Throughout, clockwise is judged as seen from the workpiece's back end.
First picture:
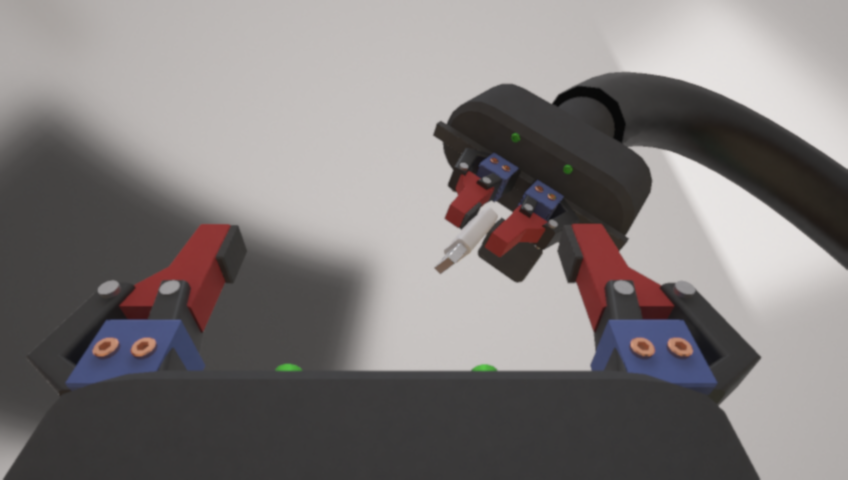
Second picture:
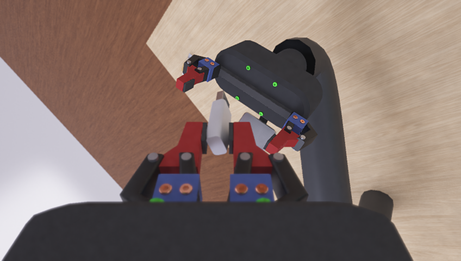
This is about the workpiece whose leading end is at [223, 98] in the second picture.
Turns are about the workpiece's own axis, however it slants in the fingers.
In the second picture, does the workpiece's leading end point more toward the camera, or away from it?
away
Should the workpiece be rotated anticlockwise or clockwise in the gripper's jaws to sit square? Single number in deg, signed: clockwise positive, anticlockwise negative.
19.4
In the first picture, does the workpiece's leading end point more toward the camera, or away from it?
toward
